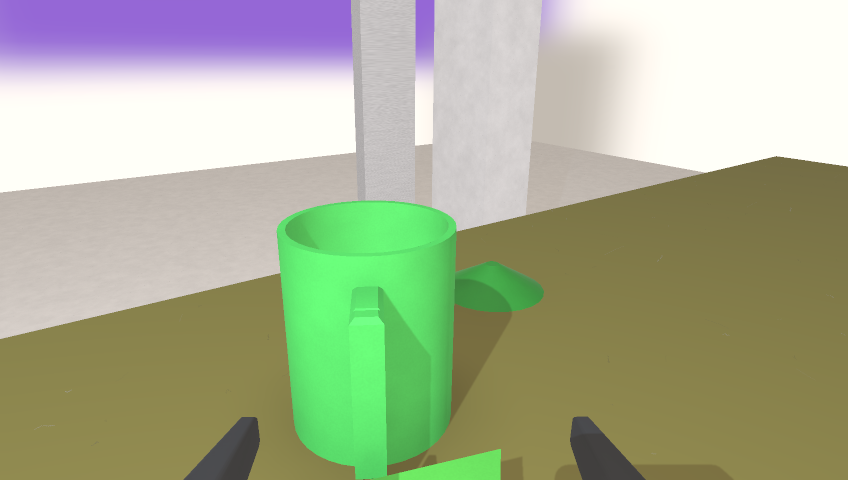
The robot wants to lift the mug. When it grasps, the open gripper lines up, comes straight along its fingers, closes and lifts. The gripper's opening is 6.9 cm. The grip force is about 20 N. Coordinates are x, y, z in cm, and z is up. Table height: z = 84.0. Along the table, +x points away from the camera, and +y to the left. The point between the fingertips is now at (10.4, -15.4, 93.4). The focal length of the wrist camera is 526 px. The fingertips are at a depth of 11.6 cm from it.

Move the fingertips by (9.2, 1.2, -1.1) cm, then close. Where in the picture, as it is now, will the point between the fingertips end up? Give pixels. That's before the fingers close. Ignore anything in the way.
(388, 292)

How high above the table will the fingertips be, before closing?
8.4 cm

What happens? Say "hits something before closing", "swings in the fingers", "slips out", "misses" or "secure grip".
secure grip

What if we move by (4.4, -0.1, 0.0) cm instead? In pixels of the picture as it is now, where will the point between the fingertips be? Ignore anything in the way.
(420, 329)

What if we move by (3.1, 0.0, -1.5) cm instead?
(417, 399)

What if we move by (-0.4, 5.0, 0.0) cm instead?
(183, 439)

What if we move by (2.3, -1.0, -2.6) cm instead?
(452, 450)

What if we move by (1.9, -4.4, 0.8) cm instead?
(592, 354)

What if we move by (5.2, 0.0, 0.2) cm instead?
(418, 311)
